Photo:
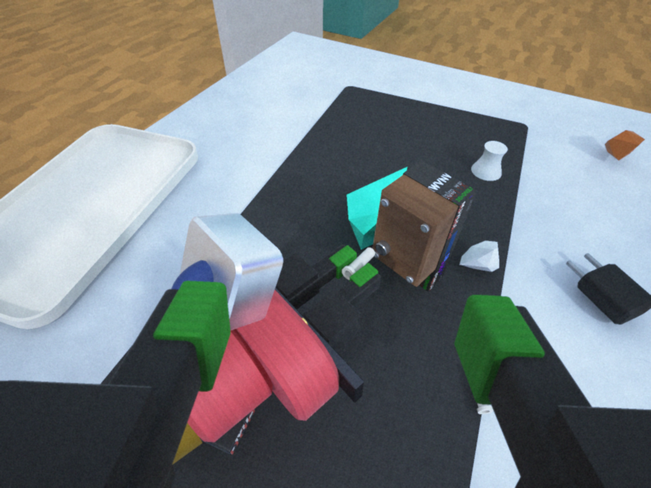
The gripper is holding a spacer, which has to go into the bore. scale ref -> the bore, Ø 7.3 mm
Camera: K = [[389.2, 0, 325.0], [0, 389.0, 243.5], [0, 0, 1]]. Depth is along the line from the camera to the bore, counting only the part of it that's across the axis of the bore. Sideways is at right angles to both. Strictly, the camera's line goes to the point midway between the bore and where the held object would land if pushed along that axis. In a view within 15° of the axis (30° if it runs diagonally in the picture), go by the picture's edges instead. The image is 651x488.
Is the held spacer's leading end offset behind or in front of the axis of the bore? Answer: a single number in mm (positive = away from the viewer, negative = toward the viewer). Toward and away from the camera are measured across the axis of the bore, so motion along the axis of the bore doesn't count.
-5.7
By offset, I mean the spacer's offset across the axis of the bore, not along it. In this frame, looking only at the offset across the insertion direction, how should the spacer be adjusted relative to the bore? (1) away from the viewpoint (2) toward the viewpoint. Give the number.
1
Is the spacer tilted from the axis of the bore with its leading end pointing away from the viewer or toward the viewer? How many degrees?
11° away
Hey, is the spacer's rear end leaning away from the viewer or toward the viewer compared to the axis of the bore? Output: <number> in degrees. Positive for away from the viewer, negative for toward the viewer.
-11
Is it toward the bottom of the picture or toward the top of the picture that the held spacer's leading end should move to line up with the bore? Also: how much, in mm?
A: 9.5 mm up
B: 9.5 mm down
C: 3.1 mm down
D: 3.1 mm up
C
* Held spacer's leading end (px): (370, 252)
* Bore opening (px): (380, 249)
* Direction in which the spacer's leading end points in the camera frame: [0.60, -0.50, 0.62]
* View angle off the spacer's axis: 47°
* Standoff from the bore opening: 10.7 mm
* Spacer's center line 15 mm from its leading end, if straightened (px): (354, 264)
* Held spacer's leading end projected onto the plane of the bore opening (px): (381, 243)
